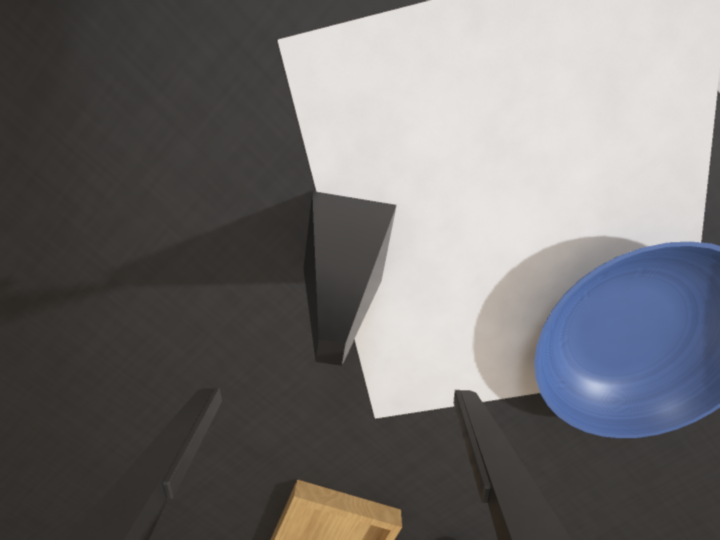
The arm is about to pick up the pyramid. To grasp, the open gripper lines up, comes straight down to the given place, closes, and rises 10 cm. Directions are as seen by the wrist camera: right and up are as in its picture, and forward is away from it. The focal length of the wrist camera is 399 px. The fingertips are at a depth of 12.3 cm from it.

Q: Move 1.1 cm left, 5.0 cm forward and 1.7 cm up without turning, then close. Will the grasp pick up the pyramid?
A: Yes.

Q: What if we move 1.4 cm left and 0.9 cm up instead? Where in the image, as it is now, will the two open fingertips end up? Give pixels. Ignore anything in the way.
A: [176, 364] and [408, 365]

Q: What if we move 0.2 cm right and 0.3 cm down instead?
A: [227, 402] and [459, 404]

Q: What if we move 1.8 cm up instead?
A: [221, 335] and [453, 336]

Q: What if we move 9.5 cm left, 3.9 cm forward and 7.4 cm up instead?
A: [23, 184] and [197, 184]

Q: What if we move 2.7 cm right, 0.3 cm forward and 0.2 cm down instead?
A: [308, 397] and [535, 398]

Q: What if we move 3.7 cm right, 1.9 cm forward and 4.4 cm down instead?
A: [341, 498] and [544, 501]

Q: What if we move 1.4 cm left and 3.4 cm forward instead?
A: [214, 367] and [396, 368]
